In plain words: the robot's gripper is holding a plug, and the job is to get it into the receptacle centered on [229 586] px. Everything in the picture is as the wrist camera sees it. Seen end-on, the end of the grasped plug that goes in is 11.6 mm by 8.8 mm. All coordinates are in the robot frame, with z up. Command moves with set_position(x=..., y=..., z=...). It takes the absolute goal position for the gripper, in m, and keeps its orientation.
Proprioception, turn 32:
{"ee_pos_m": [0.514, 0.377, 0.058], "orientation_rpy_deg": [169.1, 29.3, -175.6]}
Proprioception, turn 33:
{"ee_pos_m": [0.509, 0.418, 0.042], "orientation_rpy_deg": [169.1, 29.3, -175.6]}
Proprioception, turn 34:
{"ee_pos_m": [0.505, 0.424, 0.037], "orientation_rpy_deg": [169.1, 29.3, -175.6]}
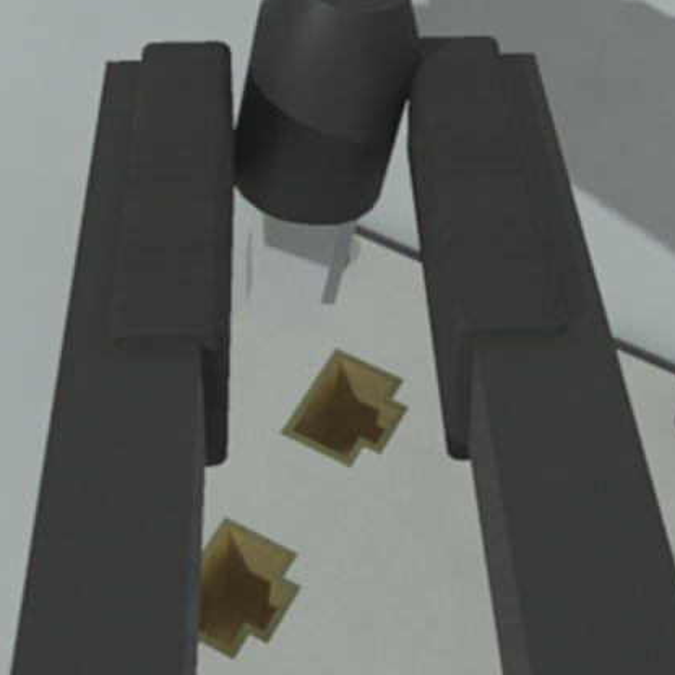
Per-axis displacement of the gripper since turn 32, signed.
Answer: [-0.009, 0.047, -0.021]
